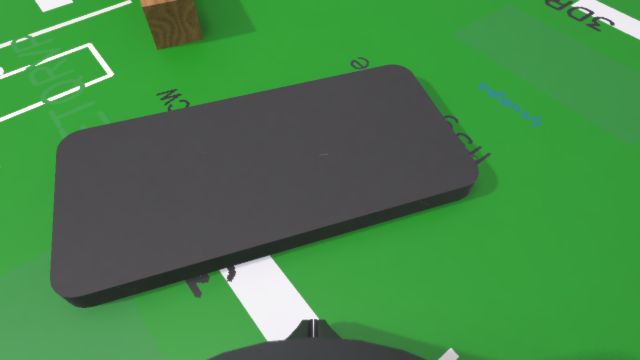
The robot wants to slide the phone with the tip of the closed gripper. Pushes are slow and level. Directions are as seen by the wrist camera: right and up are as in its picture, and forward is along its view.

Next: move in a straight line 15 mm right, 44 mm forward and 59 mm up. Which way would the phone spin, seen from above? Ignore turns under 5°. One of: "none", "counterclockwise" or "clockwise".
counterclockwise

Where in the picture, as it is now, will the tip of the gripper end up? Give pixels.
(353, 135)

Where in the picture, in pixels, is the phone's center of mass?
(266, 163)

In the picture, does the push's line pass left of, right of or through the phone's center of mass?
Right of it
